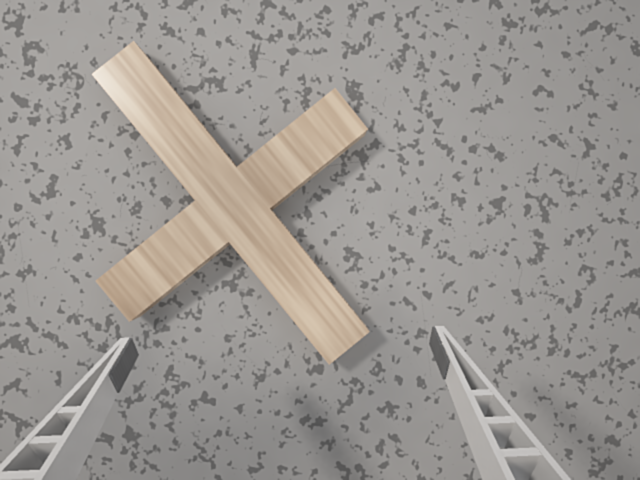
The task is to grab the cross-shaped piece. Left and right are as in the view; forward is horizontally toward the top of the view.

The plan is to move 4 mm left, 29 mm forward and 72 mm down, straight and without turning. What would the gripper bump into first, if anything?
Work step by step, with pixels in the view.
Path of the gripper's tip: (284, 340) to (287, 244)
Height above the table: 55 mm to -18 mm
After 47 mm, a finger hits the cross-shaped piece at (177, 283).
Answer: The cross-shaped piece
